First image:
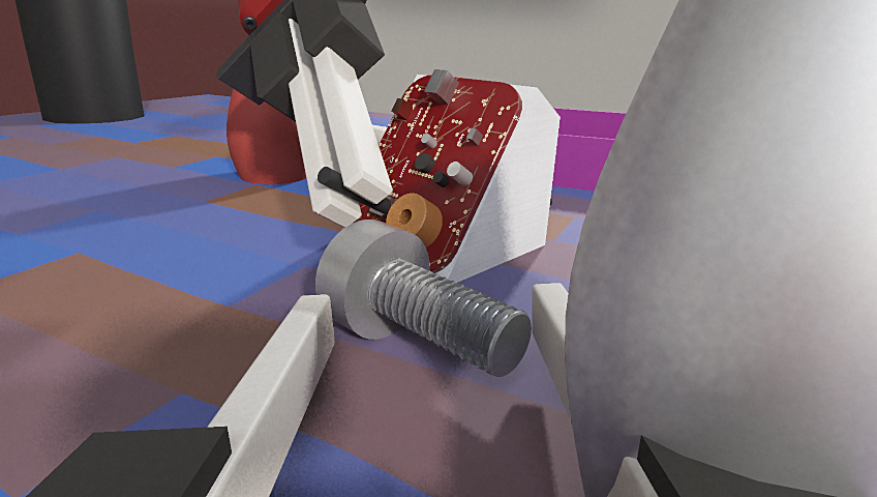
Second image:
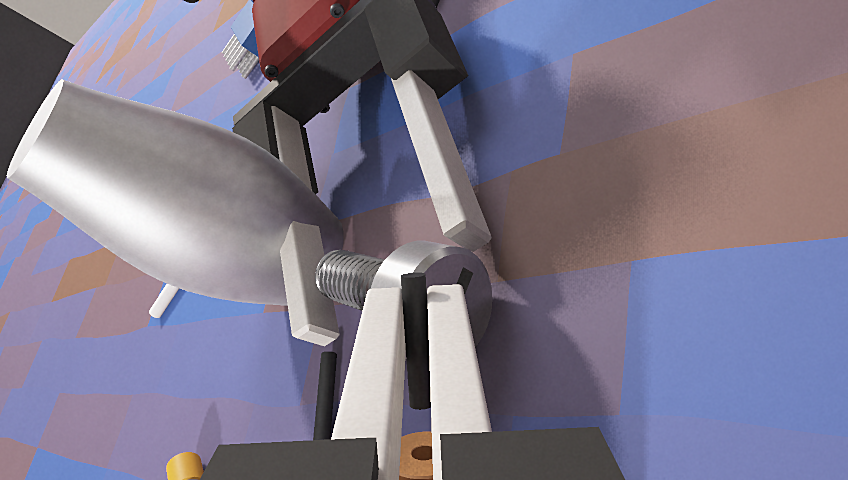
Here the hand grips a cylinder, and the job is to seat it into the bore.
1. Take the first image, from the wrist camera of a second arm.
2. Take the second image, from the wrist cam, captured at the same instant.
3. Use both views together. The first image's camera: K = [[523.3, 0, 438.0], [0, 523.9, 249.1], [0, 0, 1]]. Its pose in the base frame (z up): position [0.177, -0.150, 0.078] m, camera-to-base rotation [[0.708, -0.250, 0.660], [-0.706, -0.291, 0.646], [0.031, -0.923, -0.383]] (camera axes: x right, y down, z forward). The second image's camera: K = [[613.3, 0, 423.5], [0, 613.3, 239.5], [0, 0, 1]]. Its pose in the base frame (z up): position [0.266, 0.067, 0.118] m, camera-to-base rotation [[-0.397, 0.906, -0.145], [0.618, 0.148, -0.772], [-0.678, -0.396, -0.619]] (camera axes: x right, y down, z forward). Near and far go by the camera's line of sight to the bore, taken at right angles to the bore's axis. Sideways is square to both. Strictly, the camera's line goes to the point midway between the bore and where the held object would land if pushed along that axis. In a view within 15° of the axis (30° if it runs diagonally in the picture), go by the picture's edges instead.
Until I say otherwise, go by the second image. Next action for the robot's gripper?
Tilt the cylinder's rear end 6° toward the viewer, pivoting on its tip. Move the cylinder 0.6 mm toward the viewer. Then push it straight in.
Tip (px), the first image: (384, 205)
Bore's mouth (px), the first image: (404, 216)
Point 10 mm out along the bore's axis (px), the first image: (385, 205)
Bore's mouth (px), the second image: (424, 452)
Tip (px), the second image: (421, 404)
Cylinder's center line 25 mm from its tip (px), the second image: (413, 286)
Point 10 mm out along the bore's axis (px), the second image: (421, 409)
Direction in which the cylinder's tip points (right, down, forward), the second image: [0.06, 0.99, 0.13]
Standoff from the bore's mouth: 10.7 mm
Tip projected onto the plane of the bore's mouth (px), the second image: (424, 450)
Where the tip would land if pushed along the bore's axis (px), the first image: (405, 217)
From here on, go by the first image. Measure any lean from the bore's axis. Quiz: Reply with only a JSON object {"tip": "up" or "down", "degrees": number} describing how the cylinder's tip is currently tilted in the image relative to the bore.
{"tip": "up", "degrees": 2}
